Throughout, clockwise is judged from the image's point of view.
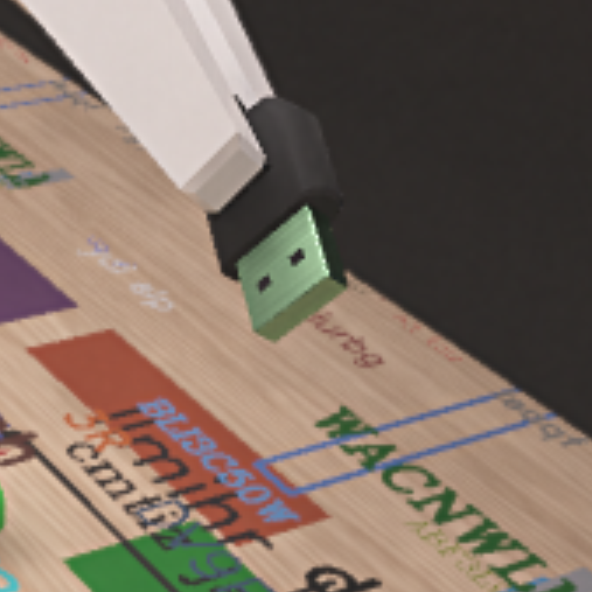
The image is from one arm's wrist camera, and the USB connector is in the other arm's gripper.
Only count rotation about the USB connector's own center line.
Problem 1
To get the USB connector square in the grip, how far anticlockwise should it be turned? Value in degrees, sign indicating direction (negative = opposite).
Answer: -7
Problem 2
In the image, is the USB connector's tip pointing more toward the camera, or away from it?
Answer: toward
